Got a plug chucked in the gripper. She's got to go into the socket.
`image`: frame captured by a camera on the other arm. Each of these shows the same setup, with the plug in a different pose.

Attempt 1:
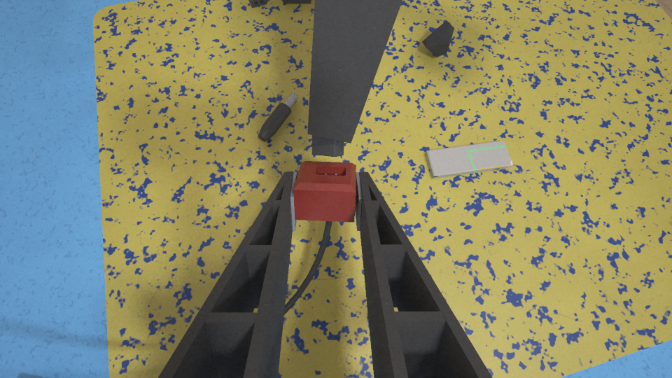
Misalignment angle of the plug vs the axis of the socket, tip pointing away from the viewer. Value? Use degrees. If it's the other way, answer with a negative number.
-18
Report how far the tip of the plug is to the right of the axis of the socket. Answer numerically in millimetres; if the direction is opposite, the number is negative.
-1.4
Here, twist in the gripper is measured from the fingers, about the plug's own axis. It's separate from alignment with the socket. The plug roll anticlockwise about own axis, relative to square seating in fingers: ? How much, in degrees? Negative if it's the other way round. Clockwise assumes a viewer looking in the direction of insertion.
-30
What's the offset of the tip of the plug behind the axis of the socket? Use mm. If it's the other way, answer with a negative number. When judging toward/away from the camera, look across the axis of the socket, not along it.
-0.5
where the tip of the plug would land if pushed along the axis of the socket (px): (327, 171)
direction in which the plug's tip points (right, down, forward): [-0.02, 0.98, 0.20]

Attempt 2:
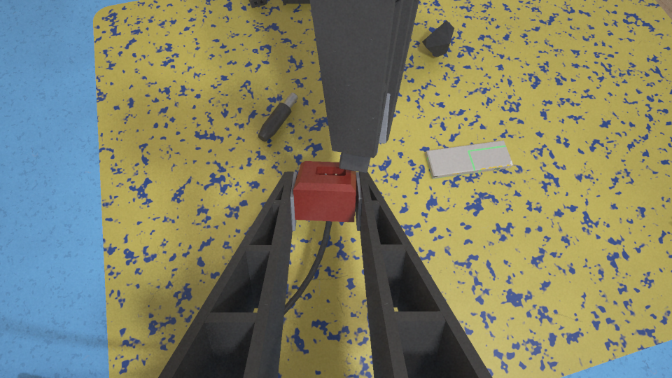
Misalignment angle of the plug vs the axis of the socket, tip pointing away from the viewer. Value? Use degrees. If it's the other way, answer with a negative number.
-2
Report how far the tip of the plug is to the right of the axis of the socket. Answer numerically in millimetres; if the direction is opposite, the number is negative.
8.9
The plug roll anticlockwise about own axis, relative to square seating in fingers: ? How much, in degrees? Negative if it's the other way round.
21
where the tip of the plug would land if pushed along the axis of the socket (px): (352, 171)
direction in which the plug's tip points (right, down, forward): [-0.17, 0.87, 0.46]

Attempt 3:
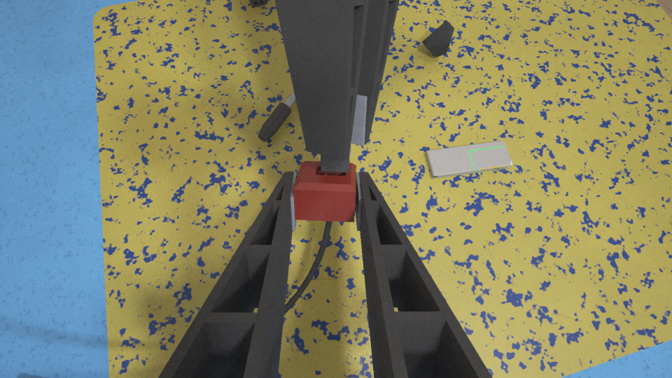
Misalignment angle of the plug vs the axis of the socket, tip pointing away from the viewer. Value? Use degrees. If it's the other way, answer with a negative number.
0
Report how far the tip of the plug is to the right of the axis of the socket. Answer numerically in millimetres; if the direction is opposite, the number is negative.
1.7
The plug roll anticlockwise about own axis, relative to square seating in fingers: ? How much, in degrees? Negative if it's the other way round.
25
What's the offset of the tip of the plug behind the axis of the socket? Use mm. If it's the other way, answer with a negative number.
1.7
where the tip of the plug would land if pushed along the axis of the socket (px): (335, 169)
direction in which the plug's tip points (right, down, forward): [-0.02, 0.87, 0.50]

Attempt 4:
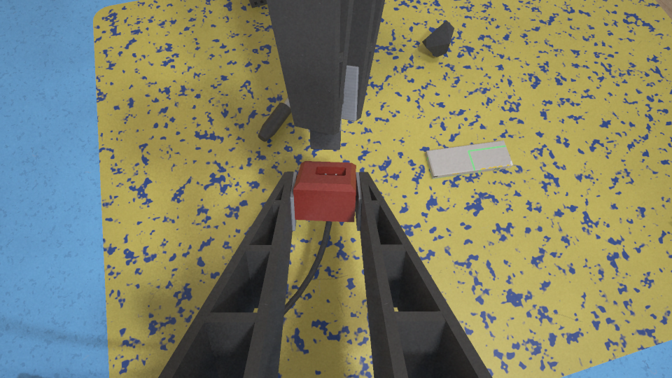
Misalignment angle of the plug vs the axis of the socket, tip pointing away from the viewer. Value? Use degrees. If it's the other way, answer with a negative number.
0
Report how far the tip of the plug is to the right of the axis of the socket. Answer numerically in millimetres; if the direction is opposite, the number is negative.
-2.1
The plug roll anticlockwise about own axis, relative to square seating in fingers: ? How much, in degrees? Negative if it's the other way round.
27
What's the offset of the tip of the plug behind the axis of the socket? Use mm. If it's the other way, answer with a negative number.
-2.0
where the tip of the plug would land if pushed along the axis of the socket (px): (325, 173)
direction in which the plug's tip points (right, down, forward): [-0.02, 0.87, 0.50]

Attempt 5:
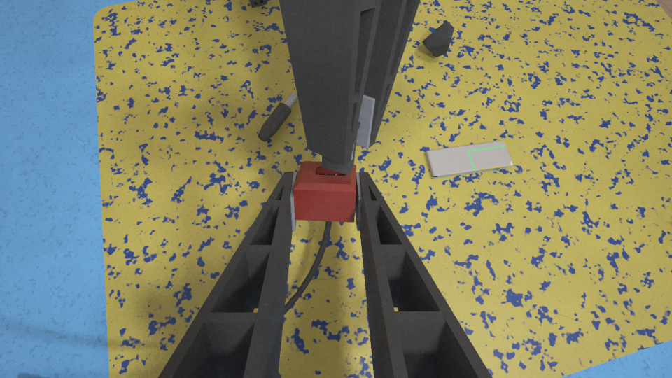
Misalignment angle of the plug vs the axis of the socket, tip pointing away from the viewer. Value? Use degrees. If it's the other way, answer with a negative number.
8
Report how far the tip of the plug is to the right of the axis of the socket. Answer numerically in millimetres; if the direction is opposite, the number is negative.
2.7
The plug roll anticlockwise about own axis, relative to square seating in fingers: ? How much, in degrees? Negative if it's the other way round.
16
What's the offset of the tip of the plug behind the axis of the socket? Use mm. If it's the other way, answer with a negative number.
-4.0
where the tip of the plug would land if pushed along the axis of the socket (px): (337, 175)
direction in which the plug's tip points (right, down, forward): [-0.06, 0.79, 0.61]
